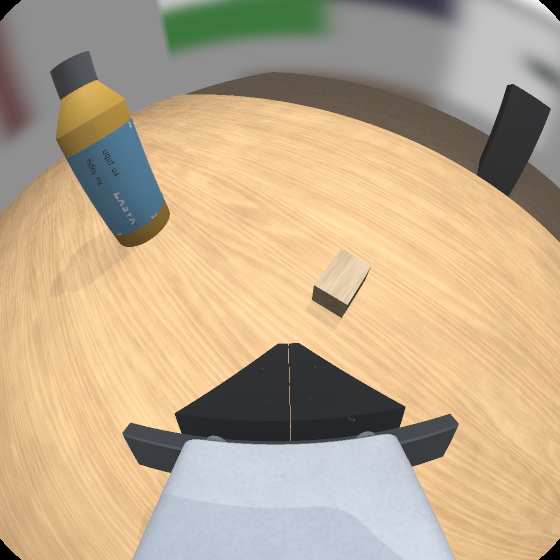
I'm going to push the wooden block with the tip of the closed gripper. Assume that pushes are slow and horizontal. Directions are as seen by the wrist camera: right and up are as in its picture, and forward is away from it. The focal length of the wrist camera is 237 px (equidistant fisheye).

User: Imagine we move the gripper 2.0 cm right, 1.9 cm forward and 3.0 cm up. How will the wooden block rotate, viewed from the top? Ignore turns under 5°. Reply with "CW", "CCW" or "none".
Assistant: CW

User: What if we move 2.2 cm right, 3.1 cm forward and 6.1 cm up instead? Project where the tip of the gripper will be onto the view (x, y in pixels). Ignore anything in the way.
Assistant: (323, 239)
